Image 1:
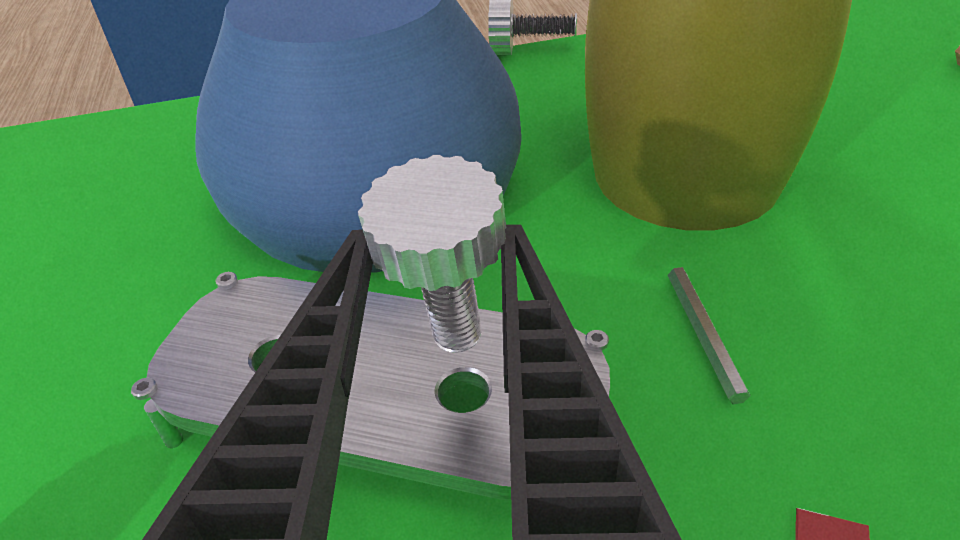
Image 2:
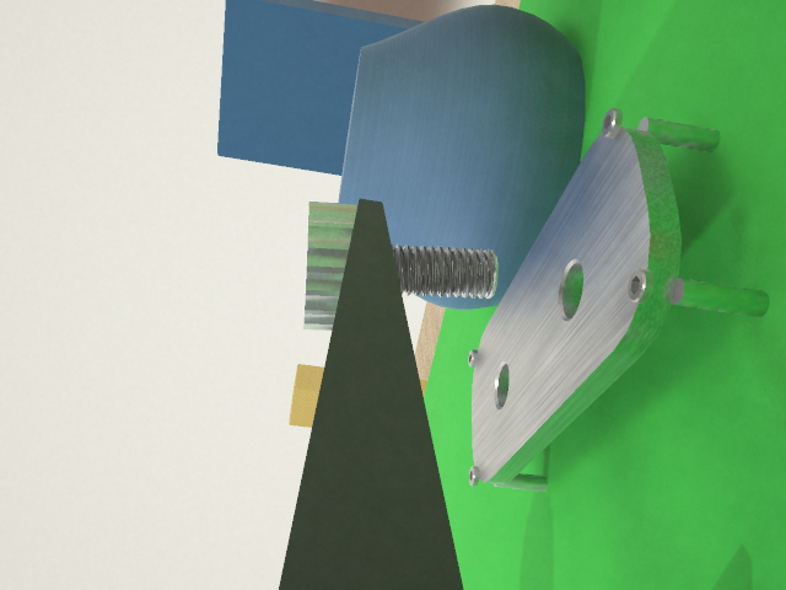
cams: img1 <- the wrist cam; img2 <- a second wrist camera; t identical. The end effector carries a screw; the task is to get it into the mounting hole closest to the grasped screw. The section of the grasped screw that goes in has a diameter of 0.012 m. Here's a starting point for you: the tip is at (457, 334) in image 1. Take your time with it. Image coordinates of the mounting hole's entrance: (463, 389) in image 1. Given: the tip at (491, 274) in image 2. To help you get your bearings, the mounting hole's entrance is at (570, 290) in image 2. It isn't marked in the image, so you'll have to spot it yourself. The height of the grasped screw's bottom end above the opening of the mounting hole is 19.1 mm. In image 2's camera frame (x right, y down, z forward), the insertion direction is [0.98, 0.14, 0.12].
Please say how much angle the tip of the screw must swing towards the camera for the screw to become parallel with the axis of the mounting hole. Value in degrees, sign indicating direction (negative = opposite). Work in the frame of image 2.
2
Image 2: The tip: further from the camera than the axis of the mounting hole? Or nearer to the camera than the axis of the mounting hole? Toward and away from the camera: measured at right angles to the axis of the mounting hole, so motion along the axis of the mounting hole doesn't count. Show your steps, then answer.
Image 2: tip at (491, 274), mounting hole at (570, 290)
Image 1: tip at (457, 334), mounting hole at (463, 389)
Let g be the gap along the axis, d the offset away from image 2's camera, and s the offset downward in image 2
s ≈ -0.9 mm
In image 2 it looks 18.3 mm out along the axis: 0.93 g + 0.36 d = 18.3
In image 1 it looks 0.1 mm across the axis (right is positive): -0.54 d - 0.84 s = 0.1
Solving: g = 19.2 mm, d = 1.2 mm
So: Further
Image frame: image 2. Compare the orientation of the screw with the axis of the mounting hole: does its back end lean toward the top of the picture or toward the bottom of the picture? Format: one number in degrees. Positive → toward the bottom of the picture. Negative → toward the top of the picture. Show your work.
Tip at (491, 274)
30 mm back along its center line: (364, 268)
If it were straight, that would be at (364, 255)
The difference has a component of 12.7 px toward the bottom of the picture
At about 4.38 px/mm, that's 12.7 / 4.38 = 2.9 mm
Its back end leans asin(2.9 / 30) = 6° that way, so its tip points toward the top of the picture
So: 6
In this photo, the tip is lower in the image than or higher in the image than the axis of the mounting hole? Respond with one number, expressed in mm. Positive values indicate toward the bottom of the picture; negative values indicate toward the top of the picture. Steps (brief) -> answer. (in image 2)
Tip at (491, 274), mounting hole at (570, 290)
Gap along the axis ≈ 19.1 mm
Pushed straight in, it lands at (568, 285)
Its miss has a component of 3.9 px toward the top of the picture
Scale that way ≈ 4.22 px/mm
Offset = 3.9 / 4.22 = 0.9 mm
So: -0.9
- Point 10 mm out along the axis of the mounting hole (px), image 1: (460, 363)
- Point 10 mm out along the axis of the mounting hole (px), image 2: (529, 284)
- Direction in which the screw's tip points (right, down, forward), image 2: [0.99, 0.04, 0.15]
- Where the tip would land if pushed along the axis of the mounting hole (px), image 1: (463, 384)
